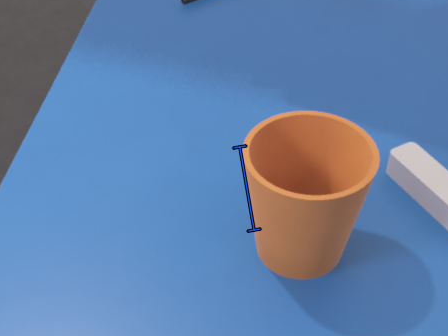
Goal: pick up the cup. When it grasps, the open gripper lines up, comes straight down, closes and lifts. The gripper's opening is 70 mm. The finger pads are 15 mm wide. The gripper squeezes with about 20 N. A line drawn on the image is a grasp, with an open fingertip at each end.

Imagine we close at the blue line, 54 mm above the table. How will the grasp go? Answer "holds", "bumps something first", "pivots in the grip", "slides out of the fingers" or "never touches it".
slides out of the fingers
